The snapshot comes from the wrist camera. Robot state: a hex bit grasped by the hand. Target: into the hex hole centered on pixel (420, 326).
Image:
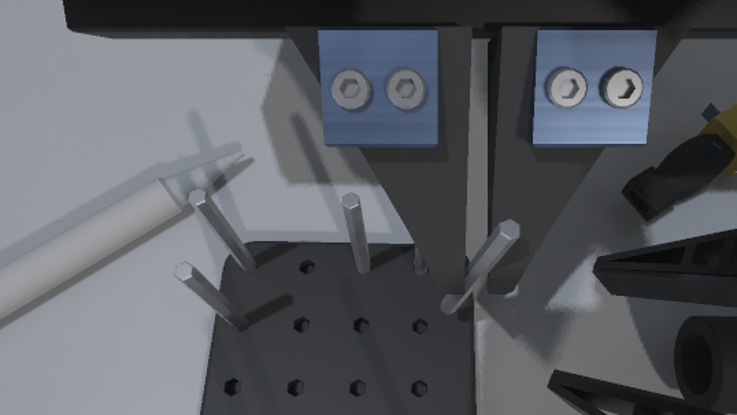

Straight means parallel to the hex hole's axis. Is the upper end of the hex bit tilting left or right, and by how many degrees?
Right, 9 degrees

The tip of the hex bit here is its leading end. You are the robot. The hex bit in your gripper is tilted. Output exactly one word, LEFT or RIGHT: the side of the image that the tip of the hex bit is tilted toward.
LEFT

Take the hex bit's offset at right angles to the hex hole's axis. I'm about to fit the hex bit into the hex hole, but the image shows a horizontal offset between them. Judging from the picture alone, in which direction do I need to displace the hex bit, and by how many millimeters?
Left, 6 mm.
